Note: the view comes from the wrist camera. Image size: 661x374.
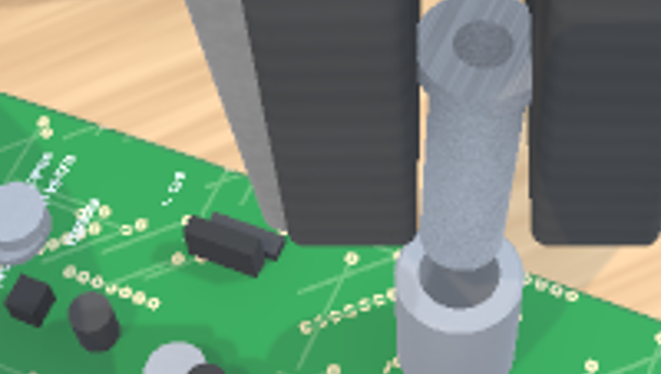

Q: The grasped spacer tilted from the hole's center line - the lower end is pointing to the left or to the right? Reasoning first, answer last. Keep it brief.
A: Lower end at (461, 233)
20 mm back along its center line: (478, 87)
If it were straight, that would be at (468, 87)
The difference has a component of 10.4 px to the right
At about 14.51 px/mm, that's 10.4 / 14.51 = 0.7 mm
Its tail end leans asin(0.7 / 20) = 2° that way, so its lower end points to the left
Answer: left
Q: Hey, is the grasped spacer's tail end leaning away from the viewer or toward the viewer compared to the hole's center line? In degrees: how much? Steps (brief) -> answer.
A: Lower end at (461, 233)
20 mm back along its center line: (478, 87)
If it were straight, that would be at (468, 87)
The difference has a component of 0.7 px away from the viewer
At about 11.61 px/mm, that's 0.7 / 11.61 = 0.1 mm
Its tail end leans asin(0.1 / 20) = 0° that way
Answer: 0°
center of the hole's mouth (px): (459, 272)
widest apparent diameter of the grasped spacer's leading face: 84 px
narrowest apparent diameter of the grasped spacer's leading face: 72 px
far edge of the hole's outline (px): (460, 237)
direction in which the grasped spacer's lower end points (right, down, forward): [-0.06, 0.41, 0.91]
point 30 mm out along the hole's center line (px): (468, 60)
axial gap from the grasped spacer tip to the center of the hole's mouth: 8.1 mm
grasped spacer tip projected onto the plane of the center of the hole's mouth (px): (459, 281)
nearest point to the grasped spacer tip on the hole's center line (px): (461, 224)
